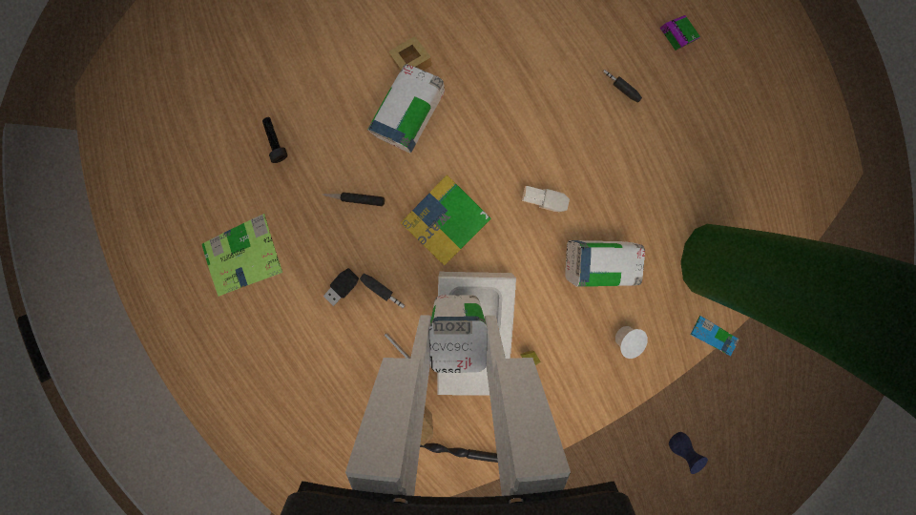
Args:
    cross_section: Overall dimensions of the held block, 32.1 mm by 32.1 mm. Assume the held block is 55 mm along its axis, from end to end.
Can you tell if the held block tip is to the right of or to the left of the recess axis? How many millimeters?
13.3 mm left
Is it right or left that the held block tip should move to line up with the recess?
Right
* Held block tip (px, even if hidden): [456, 316]
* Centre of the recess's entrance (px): [474, 312]
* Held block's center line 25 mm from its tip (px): [457, 328]
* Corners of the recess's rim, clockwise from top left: [451, 288], [500, 289], [497, 335], [450, 334]
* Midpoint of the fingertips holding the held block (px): [457, 330]
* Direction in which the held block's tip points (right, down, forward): [-0.02, -0.15, 0.99]
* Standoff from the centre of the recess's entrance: 8.7 mm
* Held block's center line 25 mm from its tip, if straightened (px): [456, 329]
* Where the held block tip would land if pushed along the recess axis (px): [456, 312]
